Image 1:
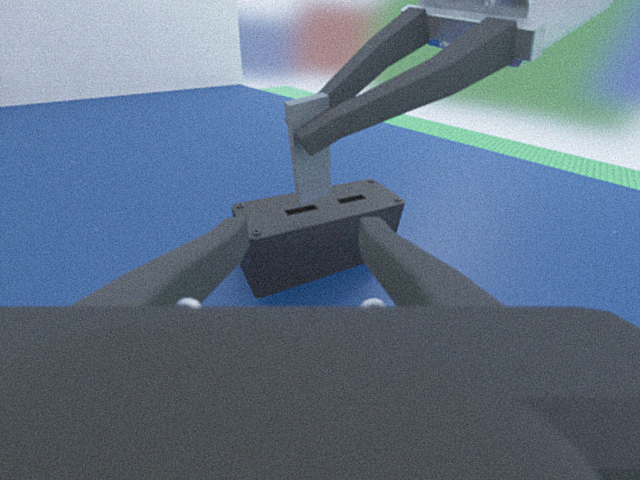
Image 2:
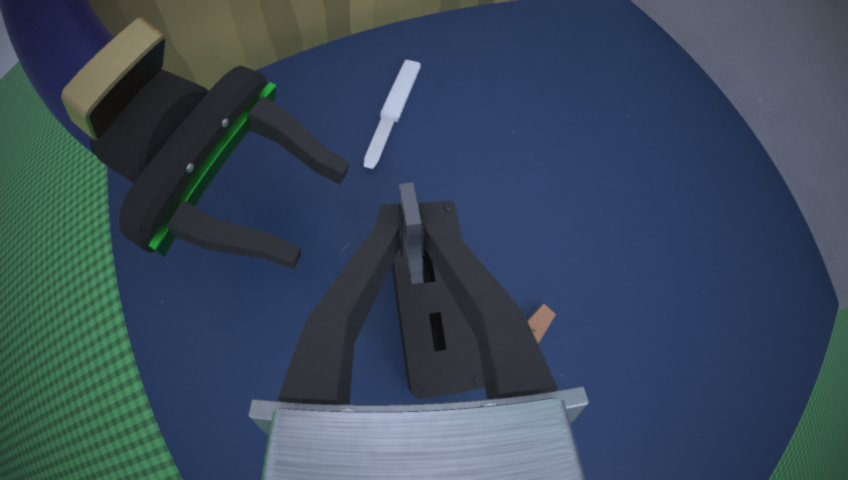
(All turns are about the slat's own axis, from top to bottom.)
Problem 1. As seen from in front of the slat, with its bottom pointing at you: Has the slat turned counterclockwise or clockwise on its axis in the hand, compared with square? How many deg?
clockwise, 7 degrees

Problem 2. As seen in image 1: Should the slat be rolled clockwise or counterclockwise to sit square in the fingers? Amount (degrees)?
clockwise, 7 degrees
